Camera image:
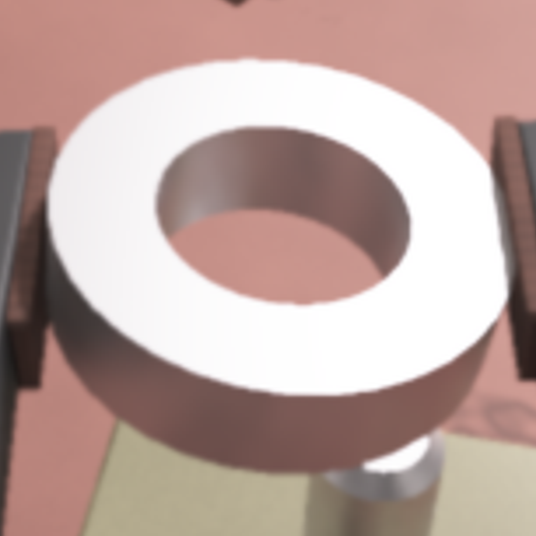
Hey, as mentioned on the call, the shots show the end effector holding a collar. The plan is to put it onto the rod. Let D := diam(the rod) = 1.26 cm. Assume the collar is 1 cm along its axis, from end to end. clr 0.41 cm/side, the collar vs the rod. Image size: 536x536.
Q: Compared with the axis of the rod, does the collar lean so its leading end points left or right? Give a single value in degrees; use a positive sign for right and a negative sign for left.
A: -5.0
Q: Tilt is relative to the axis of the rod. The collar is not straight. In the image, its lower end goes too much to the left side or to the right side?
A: left
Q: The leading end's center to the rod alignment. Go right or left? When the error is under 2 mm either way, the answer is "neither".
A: right
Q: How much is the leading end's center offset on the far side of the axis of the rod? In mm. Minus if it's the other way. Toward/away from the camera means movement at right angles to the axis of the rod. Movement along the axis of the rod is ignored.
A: -2
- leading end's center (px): (268, 296)
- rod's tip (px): (380, 433)
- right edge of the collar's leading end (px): (487, 332)
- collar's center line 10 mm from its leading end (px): (284, 210)
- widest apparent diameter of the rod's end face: 93 px
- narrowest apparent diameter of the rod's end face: 72 px
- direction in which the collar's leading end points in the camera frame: [-0.12, 0.70, 0.71]
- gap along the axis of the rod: 19 mm
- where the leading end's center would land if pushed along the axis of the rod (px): (260, 441)
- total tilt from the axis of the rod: 5.0°
